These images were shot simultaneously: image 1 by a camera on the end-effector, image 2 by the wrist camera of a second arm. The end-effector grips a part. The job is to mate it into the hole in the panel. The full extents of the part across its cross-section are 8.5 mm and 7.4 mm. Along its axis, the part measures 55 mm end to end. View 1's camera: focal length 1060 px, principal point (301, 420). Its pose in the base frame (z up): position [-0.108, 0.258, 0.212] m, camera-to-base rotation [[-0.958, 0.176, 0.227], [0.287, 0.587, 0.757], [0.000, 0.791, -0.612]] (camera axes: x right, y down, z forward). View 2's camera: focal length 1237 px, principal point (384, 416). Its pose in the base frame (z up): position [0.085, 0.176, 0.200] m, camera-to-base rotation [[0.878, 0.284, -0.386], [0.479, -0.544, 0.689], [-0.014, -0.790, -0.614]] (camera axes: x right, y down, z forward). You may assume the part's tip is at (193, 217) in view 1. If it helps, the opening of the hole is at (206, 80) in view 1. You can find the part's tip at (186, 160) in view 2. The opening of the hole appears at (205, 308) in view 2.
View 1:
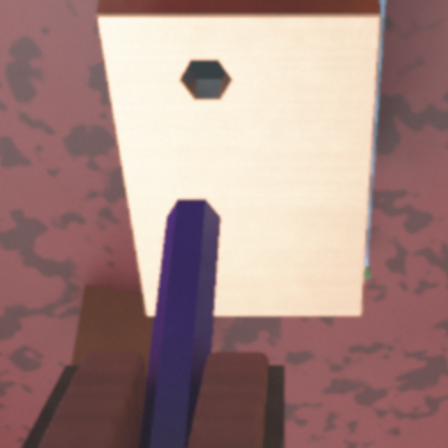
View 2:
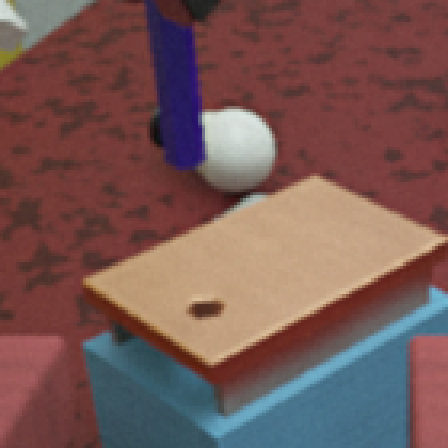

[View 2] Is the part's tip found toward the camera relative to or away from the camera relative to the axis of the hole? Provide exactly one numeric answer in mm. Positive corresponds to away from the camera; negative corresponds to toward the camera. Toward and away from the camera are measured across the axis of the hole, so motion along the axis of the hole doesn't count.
0.0
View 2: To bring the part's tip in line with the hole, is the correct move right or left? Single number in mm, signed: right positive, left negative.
0.2
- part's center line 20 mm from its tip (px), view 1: (184, 312)
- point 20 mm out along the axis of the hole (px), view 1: (199, 153)
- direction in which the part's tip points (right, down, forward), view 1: [0.00, -0.79, 0.61]
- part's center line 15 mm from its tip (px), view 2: (178, 89)
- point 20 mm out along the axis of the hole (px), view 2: (195, 227)
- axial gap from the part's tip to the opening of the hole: 35.6 mm
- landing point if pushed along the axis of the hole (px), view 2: (204, 308)
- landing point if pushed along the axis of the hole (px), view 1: (206, 79)
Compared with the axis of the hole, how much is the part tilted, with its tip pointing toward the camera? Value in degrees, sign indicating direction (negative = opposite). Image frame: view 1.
0
